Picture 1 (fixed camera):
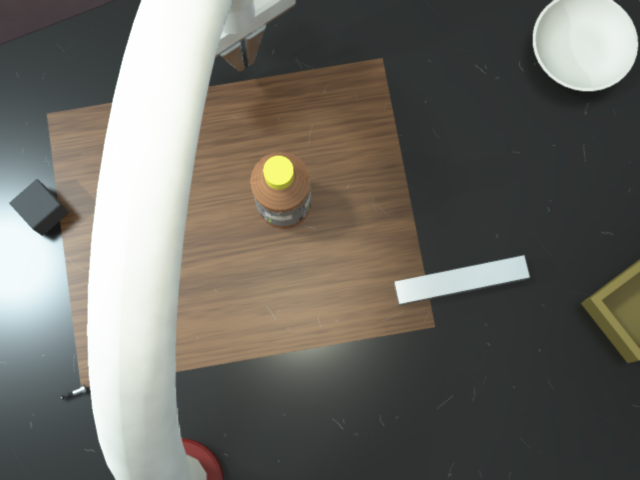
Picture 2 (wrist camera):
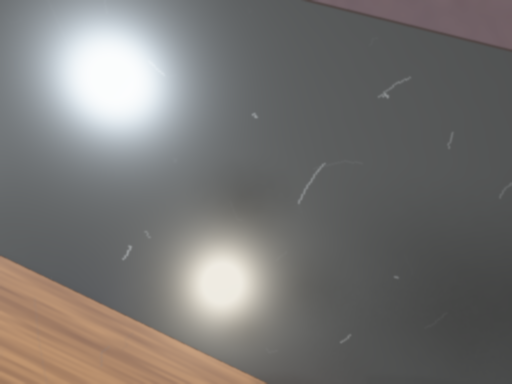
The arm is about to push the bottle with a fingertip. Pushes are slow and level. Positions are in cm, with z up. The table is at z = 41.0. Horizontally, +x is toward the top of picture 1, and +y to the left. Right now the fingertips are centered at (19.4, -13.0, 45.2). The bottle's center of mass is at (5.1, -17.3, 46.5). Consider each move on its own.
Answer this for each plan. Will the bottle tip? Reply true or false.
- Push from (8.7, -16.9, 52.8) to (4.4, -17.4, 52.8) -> true
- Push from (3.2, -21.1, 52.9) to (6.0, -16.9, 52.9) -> true
